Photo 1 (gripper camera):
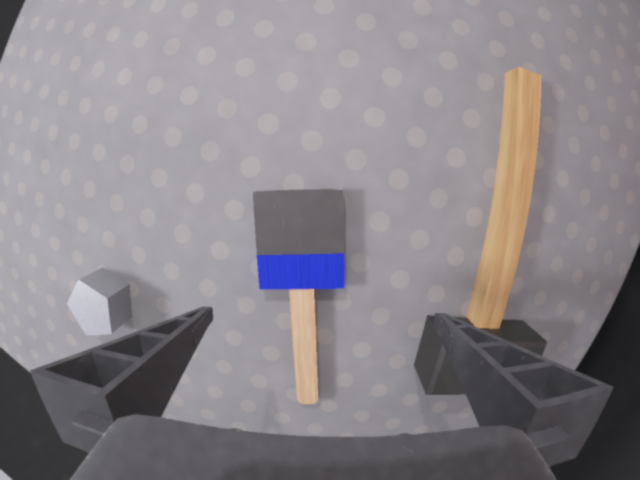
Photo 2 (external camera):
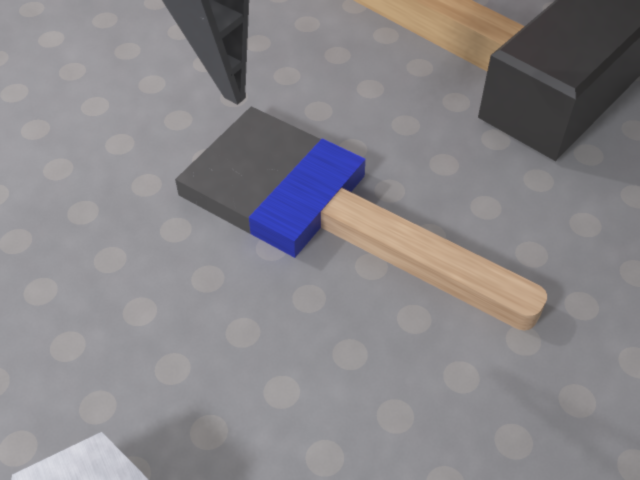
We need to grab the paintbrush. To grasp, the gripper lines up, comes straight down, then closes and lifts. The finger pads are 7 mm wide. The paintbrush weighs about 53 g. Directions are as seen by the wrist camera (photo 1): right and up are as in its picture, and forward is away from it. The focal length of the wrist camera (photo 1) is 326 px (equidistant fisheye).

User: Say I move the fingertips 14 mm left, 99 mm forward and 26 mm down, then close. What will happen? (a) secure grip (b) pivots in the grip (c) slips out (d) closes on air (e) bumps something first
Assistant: a
